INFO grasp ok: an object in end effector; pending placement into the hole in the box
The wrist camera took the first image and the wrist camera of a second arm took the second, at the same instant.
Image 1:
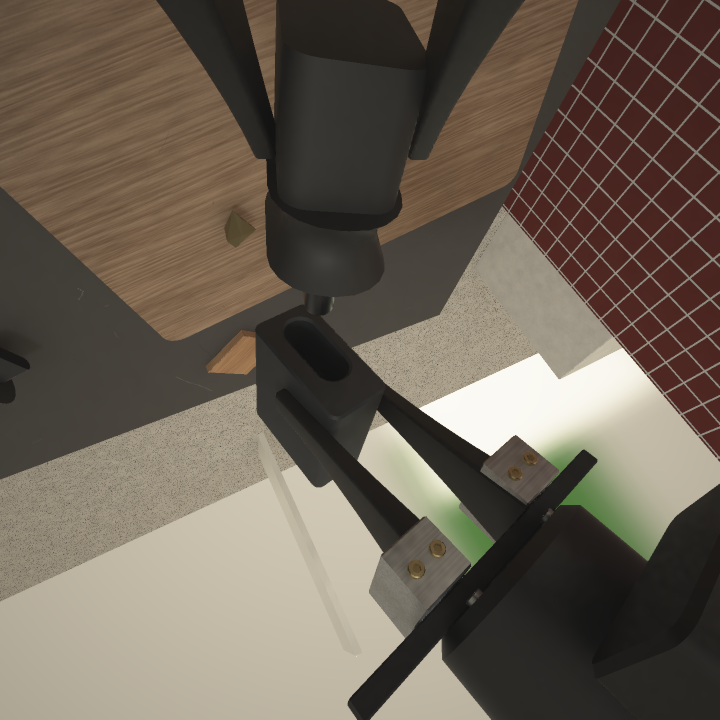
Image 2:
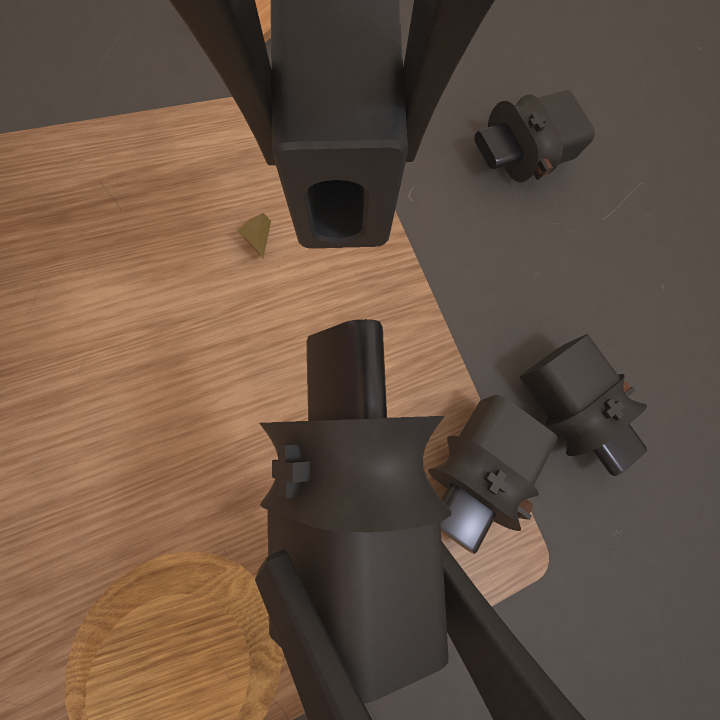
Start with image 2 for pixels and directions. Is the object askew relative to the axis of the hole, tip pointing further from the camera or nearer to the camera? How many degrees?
0.0 degrees

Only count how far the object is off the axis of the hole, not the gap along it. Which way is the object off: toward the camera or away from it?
Away from the camera, 4.5 mm.

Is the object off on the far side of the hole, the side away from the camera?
Yes

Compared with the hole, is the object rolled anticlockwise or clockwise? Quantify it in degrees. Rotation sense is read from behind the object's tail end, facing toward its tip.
32.2 degrees clockwise

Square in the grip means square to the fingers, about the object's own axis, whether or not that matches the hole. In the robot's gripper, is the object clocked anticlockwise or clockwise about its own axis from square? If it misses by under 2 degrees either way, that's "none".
anticlockwise

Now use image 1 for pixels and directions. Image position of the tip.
(315, 285)

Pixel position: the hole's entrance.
(316, 347)

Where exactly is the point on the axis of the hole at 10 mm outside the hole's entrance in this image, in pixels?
(319, 329)

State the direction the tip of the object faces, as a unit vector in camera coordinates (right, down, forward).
[-0.17, 0.60, 0.78]

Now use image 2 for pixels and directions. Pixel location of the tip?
(341, 330)

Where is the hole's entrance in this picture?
(337, 216)

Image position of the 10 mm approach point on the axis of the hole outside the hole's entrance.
(338, 256)

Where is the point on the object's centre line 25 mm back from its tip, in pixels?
(345, 435)

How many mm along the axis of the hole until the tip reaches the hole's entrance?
26.9 mm

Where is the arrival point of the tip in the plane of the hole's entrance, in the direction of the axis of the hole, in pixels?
(338, 224)

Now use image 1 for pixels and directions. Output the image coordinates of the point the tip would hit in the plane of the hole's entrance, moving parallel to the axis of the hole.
(308, 339)
